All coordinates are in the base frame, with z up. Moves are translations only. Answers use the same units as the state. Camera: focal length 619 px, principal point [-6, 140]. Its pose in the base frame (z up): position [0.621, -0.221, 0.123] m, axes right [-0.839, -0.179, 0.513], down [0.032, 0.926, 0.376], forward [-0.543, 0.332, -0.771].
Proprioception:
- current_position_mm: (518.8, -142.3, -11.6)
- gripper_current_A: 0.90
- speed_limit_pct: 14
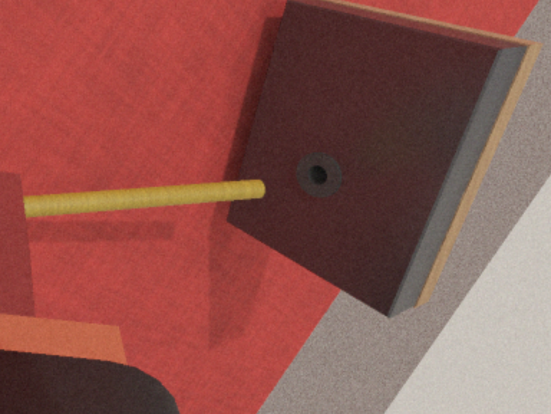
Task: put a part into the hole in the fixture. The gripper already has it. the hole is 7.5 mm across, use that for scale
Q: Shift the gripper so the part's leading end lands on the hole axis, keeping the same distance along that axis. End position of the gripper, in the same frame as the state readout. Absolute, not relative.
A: (518.8, -142.3, -10.8)
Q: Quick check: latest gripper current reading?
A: 0.90 A
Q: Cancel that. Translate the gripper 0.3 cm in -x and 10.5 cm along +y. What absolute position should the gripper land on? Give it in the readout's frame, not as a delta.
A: (515.8, -37.3, -11.6)
